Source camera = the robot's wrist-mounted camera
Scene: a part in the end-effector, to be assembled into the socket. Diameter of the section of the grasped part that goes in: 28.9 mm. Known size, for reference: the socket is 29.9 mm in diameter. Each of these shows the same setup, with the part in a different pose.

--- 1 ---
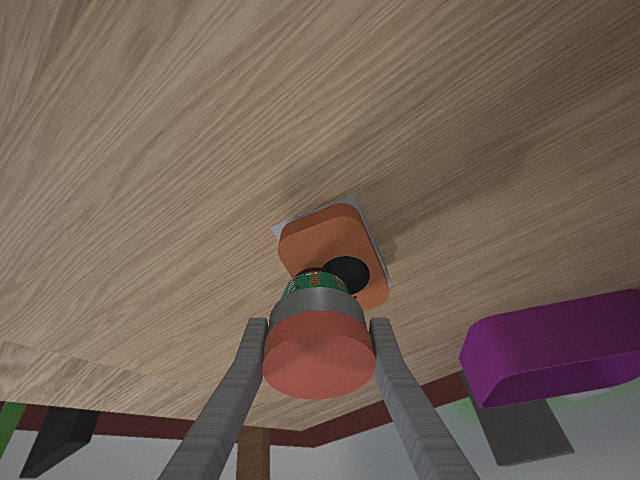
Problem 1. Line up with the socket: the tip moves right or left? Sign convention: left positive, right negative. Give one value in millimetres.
-17.7
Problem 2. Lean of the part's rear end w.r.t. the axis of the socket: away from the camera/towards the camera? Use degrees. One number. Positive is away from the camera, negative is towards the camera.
2.9
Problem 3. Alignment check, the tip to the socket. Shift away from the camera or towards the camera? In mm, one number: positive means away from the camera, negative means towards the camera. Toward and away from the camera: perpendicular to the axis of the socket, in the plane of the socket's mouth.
-3.5
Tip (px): [315, 285]
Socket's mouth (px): [344, 276]
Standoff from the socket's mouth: 2.3 mm

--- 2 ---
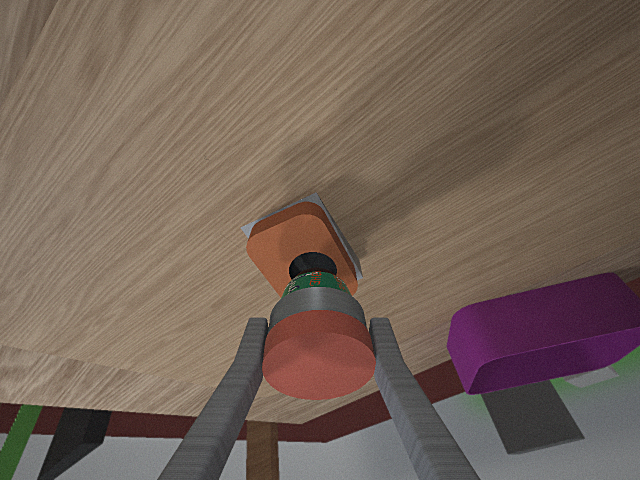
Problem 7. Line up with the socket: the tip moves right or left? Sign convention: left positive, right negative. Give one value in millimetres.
1.8
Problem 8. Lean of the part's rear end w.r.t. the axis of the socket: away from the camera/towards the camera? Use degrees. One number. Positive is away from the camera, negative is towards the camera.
1.4
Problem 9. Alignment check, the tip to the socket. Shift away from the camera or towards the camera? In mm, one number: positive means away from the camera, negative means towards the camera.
-1.6
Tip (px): [315, 285]
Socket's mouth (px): [312, 271]
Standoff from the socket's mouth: 11.2 mm

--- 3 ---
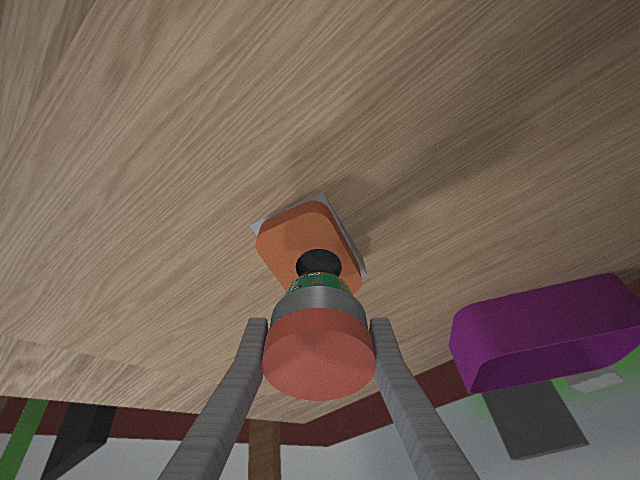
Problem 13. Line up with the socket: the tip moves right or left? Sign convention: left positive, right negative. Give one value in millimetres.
0.0
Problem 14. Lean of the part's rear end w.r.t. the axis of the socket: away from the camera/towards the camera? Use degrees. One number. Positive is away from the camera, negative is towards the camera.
0.0
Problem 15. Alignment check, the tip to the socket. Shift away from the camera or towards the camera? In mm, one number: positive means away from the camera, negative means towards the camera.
0.0
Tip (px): [318, 286]
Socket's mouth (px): [318, 267]
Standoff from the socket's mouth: 18.5 mm

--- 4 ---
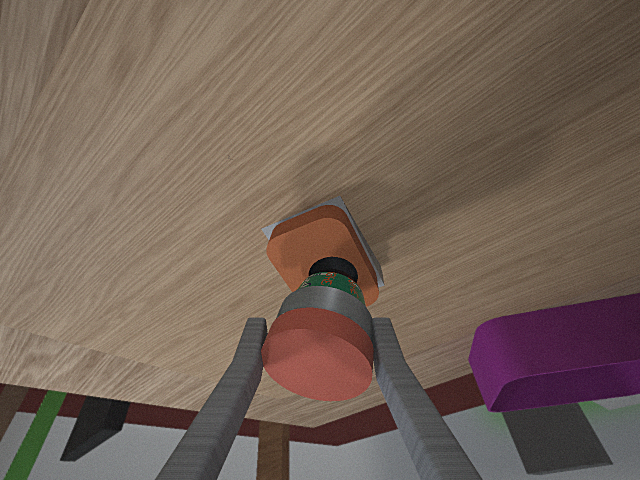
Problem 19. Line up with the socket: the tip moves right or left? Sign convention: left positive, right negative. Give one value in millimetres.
0.6
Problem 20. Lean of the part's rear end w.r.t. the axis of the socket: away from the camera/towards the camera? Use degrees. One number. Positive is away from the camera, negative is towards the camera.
0.7
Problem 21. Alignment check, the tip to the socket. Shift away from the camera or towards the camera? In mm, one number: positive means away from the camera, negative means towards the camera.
-3.0
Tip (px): [333, 286]
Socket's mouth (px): [333, 276]
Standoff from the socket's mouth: 5.8 mm

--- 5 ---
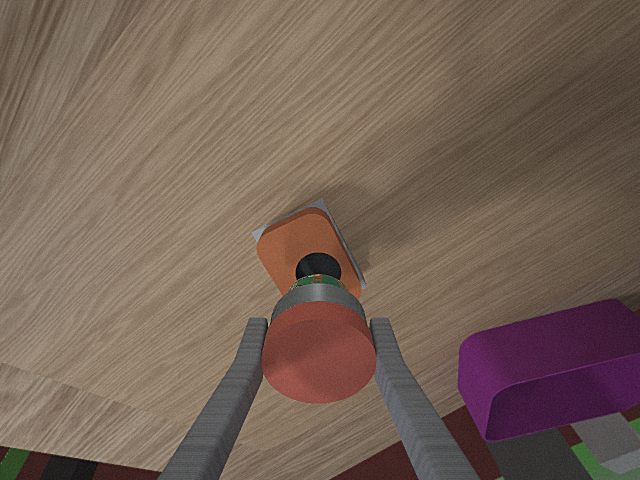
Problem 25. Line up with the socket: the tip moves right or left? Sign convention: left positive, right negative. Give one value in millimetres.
-0.1
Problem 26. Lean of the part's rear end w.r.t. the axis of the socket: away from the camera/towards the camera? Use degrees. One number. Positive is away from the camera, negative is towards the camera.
4.7
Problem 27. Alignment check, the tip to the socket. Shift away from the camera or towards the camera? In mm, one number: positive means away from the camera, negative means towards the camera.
-3.7
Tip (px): [318, 292]
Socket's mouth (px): [318, 273]
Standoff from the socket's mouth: 17.6 mm

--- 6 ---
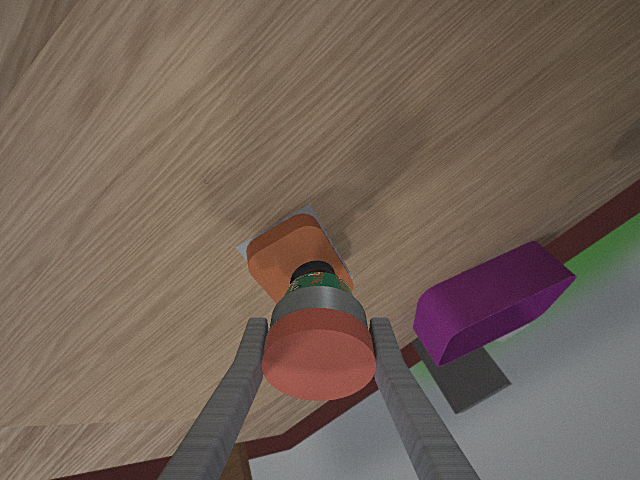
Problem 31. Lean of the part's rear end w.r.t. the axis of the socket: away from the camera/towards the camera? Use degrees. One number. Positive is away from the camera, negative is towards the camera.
-4.4
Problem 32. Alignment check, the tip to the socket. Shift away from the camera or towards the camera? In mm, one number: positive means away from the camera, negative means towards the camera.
5.9
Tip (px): [318, 286]
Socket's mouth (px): [312, 279]
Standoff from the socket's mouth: 14.8 mm

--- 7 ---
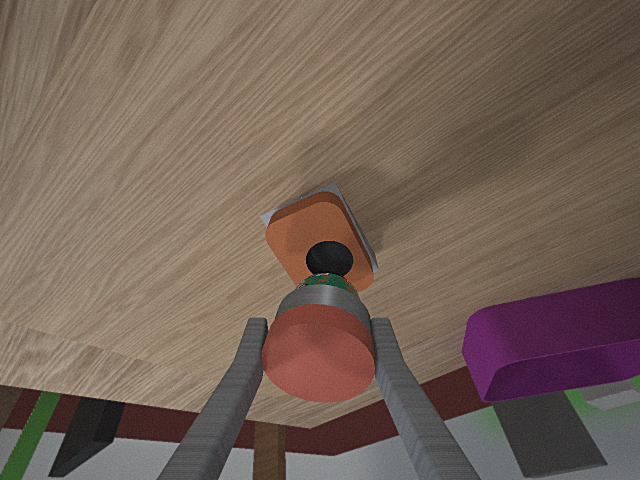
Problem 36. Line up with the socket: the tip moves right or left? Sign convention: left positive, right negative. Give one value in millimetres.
-0.6
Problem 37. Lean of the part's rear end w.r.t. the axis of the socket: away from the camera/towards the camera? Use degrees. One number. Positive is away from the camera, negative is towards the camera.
-2.4
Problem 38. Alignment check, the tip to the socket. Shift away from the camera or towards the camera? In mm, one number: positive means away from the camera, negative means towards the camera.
-9.4
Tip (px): [327, 289]
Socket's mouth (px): [329, 261]
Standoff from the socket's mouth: 16.6 mm

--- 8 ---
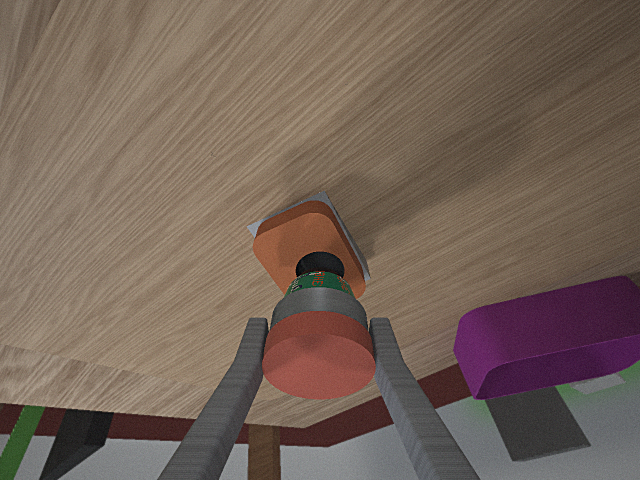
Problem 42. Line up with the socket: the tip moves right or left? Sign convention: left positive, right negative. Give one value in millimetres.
-0.2
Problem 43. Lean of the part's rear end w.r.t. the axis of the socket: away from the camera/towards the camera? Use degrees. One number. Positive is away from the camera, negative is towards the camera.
3.0
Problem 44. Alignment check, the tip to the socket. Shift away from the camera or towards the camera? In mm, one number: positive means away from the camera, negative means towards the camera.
-3.4
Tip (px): [319, 284]
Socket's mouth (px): [320, 271]
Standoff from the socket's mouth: 8.1 mm
